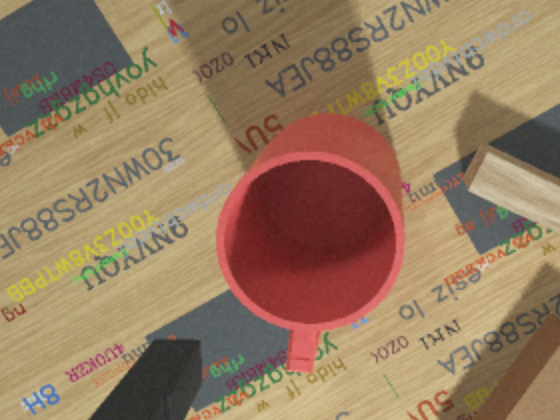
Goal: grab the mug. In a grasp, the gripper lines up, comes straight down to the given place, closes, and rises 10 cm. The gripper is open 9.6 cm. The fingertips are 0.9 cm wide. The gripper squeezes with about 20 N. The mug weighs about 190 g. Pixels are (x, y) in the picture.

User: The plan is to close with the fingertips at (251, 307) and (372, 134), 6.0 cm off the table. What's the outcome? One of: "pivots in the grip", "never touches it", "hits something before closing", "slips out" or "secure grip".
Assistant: secure grip
